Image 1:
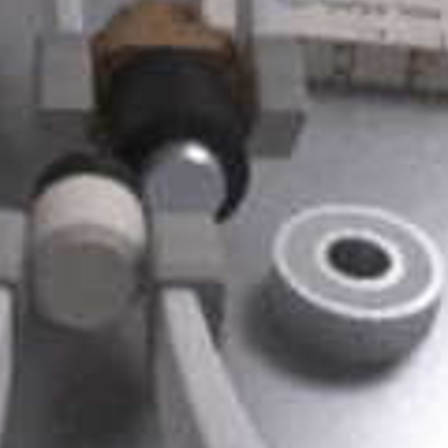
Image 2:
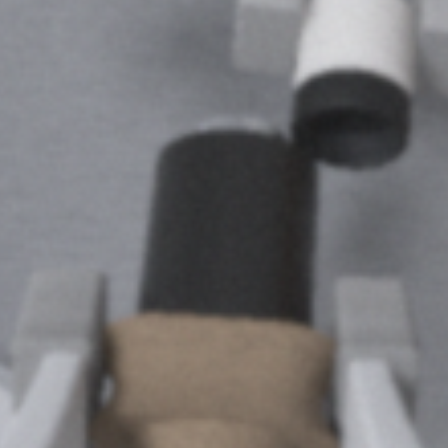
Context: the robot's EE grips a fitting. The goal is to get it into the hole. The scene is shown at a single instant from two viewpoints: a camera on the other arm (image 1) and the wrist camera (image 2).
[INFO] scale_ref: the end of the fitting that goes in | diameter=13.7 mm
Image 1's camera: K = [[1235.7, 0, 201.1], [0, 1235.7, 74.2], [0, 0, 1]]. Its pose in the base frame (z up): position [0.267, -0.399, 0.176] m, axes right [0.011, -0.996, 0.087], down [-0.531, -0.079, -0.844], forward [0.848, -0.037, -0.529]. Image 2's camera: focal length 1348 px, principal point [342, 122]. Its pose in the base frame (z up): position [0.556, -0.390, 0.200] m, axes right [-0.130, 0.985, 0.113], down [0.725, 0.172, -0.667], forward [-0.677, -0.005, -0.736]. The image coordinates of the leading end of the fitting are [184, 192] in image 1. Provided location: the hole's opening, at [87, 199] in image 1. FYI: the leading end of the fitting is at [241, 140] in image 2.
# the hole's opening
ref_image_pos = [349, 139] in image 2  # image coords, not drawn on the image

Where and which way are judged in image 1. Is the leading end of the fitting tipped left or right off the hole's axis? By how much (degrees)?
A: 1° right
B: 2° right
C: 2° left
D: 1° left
B
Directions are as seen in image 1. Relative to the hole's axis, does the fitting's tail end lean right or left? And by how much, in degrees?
2° left
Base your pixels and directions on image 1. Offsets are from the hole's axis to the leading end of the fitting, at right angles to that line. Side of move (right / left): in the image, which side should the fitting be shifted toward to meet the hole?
Left
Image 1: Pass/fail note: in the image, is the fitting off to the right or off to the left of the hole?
Off to the right
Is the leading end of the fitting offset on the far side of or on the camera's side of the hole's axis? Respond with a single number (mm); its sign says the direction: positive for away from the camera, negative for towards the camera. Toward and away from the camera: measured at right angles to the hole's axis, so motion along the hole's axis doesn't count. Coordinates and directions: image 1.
1
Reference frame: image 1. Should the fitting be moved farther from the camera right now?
No
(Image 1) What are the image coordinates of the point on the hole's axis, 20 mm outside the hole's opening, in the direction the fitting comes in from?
[88, 141]
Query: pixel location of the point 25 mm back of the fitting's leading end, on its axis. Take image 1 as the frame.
[170, 126]
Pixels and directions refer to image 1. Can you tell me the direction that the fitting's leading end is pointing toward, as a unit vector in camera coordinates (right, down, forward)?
[0.11, 0.40, -0.91]
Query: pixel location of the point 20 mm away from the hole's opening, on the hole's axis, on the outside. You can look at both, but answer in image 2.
[338, 259]
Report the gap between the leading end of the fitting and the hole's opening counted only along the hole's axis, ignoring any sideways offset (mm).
3
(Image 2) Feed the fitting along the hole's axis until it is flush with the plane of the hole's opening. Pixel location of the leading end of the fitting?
[243, 125]
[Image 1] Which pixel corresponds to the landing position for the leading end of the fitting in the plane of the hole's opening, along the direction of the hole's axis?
[185, 200]
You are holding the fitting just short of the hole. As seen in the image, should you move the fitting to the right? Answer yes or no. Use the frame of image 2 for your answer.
Yes
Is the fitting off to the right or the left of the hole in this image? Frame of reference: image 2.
The left
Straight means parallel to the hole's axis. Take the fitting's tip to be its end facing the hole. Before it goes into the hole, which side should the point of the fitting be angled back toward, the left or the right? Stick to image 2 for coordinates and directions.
It should be angled back toward the right.
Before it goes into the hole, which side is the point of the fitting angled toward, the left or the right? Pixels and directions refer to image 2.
It's angled toward the left.
